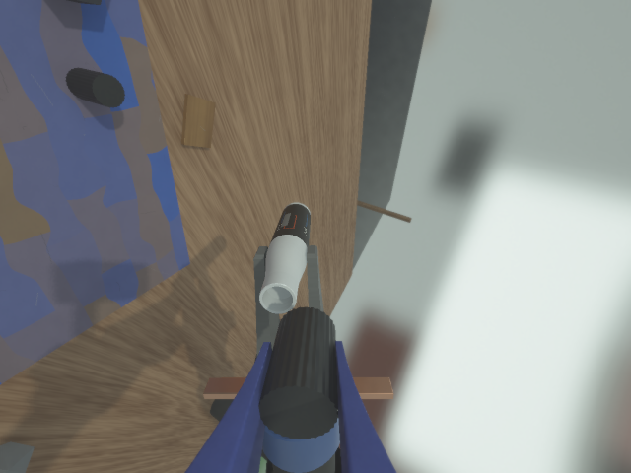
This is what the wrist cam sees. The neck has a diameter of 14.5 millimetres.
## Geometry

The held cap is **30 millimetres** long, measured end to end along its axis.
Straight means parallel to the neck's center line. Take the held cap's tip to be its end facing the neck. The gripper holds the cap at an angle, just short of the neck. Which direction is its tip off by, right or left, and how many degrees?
Right, 2.4 degrees
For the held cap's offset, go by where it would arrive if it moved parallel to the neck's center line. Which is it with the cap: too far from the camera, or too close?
Too far from the camera, 3.2 mm.
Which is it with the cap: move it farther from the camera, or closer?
Move it closer to the camera, 3.2 mm.
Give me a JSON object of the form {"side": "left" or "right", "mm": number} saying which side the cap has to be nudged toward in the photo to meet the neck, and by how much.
{"side": "left", "mm": 12.3}
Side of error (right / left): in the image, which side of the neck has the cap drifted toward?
Right
